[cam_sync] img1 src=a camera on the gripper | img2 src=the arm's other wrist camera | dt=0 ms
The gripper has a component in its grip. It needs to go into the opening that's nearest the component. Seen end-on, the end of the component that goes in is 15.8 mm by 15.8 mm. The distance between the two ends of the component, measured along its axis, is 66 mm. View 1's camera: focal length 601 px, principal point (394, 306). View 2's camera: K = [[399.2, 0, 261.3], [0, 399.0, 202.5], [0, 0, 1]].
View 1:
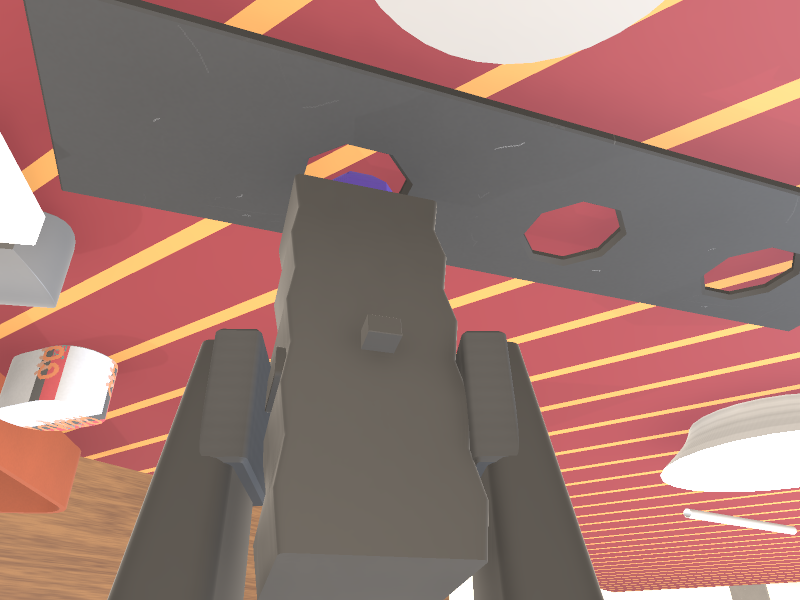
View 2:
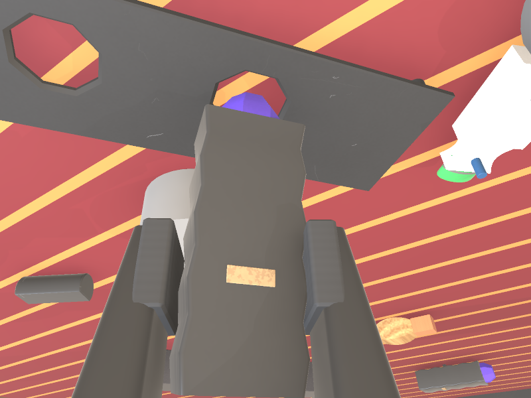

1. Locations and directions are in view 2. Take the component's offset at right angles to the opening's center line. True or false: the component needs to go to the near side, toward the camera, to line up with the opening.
False

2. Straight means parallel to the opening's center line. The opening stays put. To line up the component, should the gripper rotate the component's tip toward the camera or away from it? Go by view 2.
Rotate the tip 11° away from the camera.

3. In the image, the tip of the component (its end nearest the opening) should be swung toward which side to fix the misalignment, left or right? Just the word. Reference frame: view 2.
left

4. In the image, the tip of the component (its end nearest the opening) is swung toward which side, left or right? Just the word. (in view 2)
right

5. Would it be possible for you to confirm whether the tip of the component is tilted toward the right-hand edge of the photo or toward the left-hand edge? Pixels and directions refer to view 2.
It is tilted toward the right-hand edge.
